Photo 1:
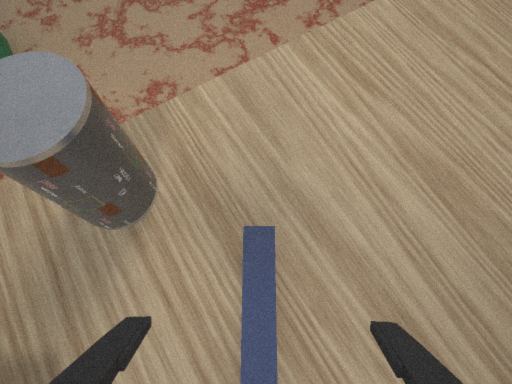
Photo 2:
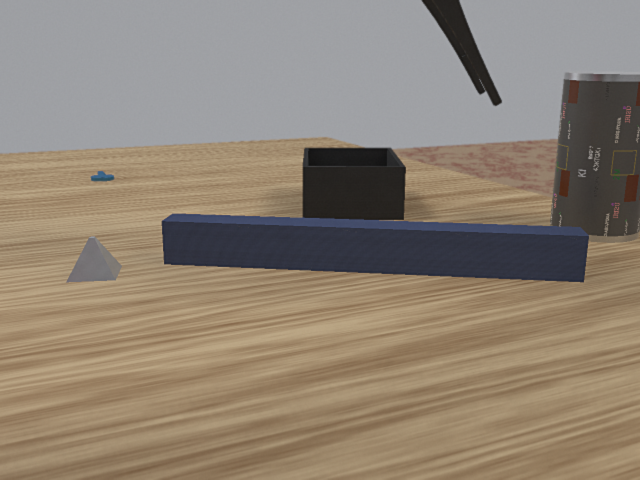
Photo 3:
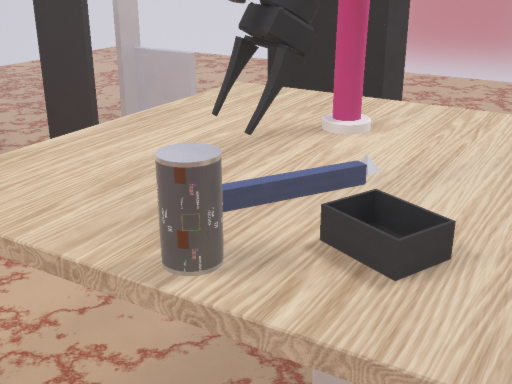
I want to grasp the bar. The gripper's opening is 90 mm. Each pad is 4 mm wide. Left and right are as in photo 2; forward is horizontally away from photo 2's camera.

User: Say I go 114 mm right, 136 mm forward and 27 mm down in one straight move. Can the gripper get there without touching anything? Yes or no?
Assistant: No
